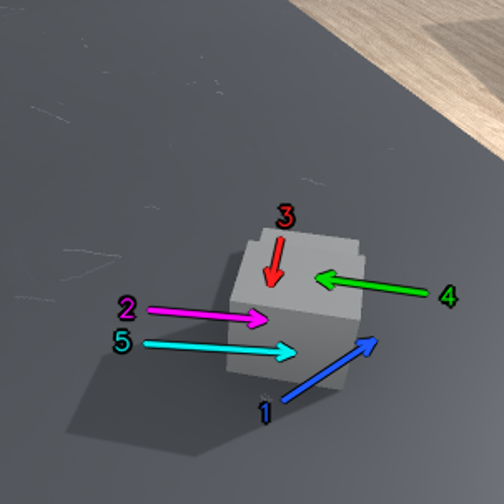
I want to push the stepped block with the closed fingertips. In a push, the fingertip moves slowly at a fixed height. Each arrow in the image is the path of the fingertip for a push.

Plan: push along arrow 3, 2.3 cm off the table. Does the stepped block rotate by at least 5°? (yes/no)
yes
